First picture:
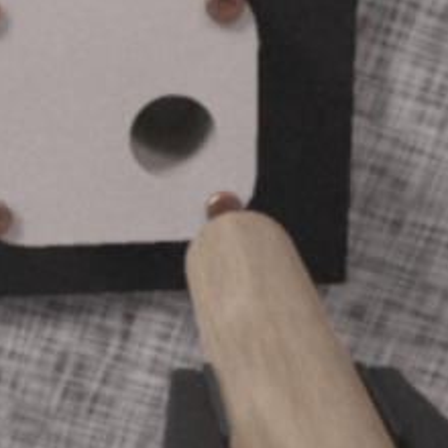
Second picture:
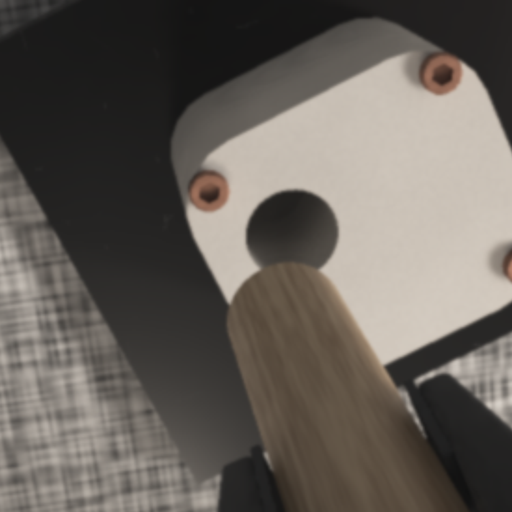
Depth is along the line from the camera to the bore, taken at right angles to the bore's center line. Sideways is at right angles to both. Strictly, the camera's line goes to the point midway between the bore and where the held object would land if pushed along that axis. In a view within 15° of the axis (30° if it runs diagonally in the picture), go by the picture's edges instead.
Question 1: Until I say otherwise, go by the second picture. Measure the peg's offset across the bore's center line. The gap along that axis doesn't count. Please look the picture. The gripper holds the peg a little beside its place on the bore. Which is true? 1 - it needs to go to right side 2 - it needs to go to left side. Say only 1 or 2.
1

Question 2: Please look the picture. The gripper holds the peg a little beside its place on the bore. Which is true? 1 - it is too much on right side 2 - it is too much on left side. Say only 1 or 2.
2

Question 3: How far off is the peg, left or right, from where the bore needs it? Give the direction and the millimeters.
5.8 mm left

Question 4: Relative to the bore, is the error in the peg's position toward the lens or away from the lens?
Toward the lens

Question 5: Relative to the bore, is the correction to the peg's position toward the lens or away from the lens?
Away from the lens
